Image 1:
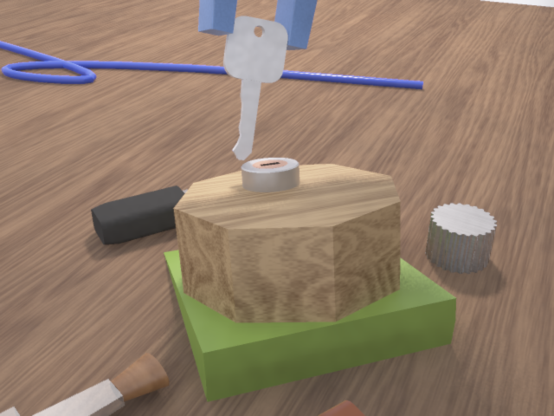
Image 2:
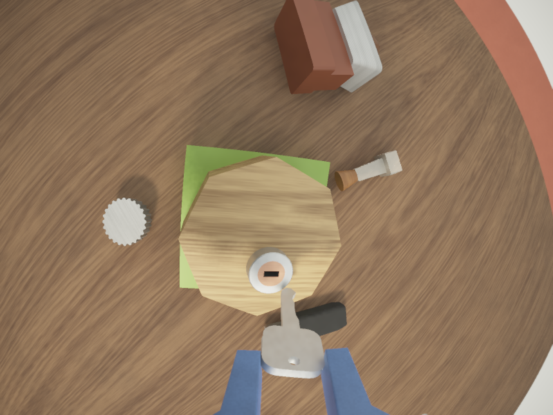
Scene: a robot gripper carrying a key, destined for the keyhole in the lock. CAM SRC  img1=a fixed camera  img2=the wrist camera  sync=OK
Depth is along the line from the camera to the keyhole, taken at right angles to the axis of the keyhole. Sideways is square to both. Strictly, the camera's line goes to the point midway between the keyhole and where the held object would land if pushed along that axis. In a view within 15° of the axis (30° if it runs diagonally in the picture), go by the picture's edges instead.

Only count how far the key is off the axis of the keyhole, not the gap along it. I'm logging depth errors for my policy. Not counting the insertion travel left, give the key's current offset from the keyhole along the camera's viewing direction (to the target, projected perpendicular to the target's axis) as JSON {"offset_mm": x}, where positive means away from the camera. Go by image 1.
{"offset_mm": 5}
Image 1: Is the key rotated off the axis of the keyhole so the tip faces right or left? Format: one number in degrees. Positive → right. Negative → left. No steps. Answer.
-12
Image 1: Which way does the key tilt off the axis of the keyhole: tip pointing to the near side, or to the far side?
near side
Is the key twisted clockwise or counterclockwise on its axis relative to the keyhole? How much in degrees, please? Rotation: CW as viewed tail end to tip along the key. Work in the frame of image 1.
3° clockwise
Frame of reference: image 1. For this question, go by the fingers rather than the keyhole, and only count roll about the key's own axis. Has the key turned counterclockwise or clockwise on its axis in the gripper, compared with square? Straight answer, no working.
clockwise
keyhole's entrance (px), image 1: [269, 164]
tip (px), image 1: [240, 159]
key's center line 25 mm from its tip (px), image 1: [250, 90]
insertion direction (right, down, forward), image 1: [0.06, 0.95, 0.31]
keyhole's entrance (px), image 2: [271, 274]
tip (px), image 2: [288, 290]
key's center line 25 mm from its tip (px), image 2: [290, 324]
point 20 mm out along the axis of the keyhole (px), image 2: [283, 296]
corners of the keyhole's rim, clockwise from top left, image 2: [264, 271], [279, 271], [278, 276], [263, 276]
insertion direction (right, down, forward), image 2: [-0.25, -0.21, 0.94]
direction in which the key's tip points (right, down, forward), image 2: [0.00, -0.28, 0.96]
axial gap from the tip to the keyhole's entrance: 1 mm
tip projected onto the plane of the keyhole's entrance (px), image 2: [287, 288]
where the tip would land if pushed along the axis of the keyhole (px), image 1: [240, 162]
